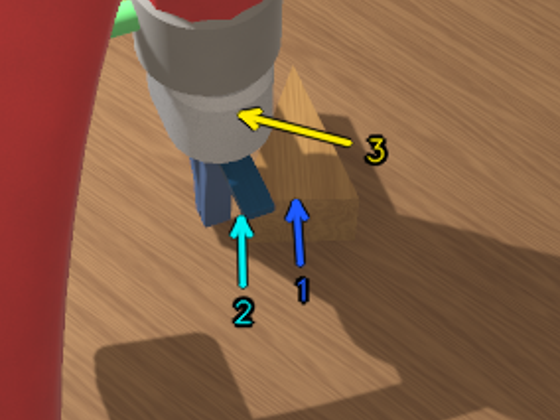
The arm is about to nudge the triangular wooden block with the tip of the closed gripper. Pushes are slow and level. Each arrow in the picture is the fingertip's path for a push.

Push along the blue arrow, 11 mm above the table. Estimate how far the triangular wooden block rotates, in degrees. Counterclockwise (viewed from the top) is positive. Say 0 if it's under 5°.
0
